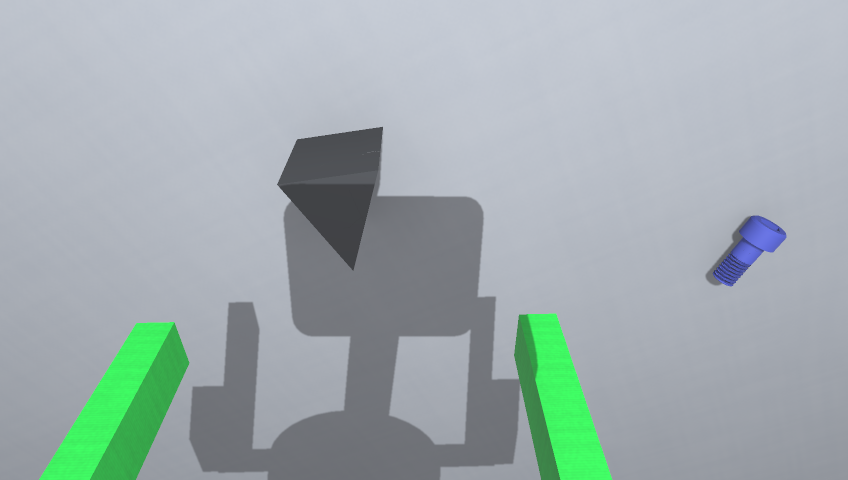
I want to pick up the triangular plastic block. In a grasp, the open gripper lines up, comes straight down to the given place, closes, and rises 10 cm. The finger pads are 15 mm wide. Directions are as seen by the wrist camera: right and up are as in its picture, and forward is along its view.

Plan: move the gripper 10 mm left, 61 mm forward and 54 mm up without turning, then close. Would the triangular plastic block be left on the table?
No

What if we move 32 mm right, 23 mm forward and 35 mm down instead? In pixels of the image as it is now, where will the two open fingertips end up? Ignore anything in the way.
[323, 440] and [606, 433]

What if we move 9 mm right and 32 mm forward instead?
[256, 322] and [525, 316]

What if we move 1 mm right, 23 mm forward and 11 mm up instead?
[221, 288] and [505, 282]

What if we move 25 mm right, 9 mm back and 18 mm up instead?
[270, 272] and [623, 264]
